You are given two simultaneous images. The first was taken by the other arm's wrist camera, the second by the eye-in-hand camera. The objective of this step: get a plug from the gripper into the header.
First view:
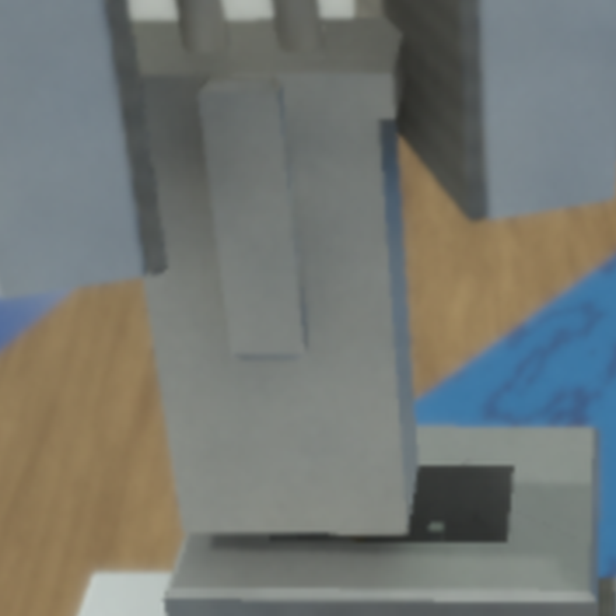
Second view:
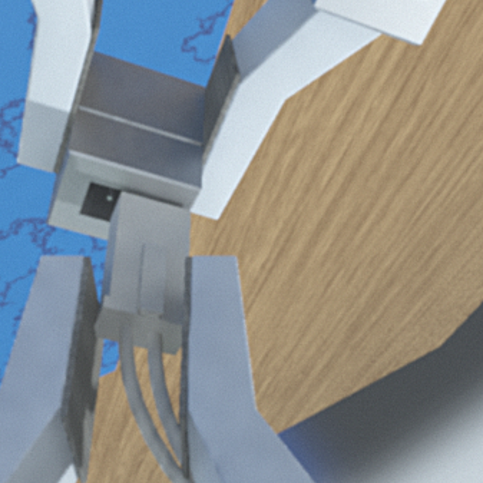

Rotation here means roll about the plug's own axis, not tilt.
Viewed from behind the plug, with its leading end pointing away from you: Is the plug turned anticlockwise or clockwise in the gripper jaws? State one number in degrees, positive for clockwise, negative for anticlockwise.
21.7
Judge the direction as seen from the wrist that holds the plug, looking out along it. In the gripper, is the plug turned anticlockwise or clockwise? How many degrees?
Clockwise, 21.7 degrees
